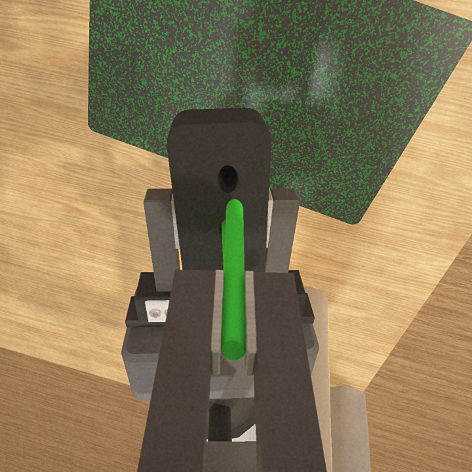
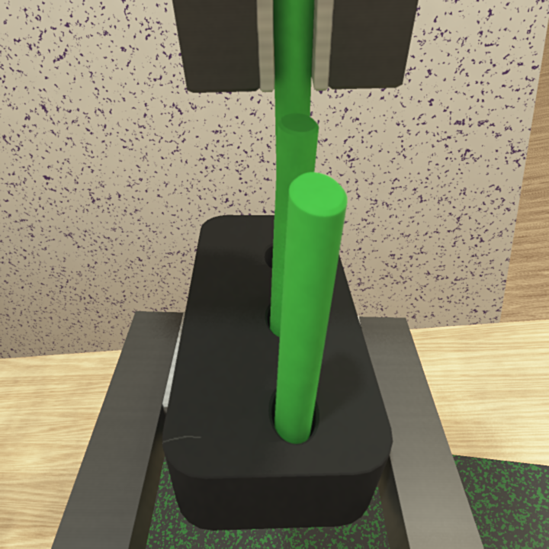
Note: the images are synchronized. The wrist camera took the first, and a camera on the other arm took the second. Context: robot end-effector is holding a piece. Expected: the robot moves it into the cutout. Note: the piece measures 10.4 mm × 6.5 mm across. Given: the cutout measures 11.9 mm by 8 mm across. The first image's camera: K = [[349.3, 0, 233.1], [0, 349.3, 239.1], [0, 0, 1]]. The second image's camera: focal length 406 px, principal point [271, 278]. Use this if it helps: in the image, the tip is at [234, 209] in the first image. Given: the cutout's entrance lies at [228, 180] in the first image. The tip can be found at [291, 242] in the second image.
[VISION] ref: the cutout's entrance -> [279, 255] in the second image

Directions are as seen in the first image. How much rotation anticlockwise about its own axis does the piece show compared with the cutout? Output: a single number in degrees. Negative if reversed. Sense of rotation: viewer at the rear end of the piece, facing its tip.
2

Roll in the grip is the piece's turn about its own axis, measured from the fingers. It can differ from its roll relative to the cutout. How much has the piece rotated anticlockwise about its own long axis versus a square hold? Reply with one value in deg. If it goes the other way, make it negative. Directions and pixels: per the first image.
5

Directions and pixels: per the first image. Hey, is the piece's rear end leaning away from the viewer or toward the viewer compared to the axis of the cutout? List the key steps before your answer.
Tip at [234, 209]
50 mm back along its center line: [233, 314]
If it were straight, that would be at [244, 301]
The difference has a component of 12.7 px away from the viewer
At about 2.56 px/mm, that's 12.7 / 2.56 = 5.0 mm
Its rear end leans asin(5.0 / 50) = 6° that way, so its tip points toward the viewer
Answer: Away

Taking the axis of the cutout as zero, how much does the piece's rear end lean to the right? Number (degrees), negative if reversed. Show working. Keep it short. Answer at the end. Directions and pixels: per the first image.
Tip at [234, 209]
50 mm back along its center line: [233, 314]
If it were straight, that would be at [244, 301]
The difference has a component of 12.4 px to the left
At about 3.63 px/mm, that's 12.4 / 3.63 = 3.4 mm
Its rear end leans asin(3.4 / 50) = 4° that way, so its tip points to the right
Answer: -4

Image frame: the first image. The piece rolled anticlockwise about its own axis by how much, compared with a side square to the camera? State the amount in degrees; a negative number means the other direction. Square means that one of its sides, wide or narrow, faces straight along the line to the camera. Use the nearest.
3

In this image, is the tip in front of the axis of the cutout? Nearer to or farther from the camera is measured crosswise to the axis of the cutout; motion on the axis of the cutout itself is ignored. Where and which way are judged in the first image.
No
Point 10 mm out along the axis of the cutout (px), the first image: [229, 191]
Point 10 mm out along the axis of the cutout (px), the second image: [280, 223]
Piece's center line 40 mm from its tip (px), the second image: [292, 62]
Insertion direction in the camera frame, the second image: [-0.03, 0.78, 0.62]
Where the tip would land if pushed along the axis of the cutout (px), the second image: [289, 274]
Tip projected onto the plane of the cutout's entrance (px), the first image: [233, 198]
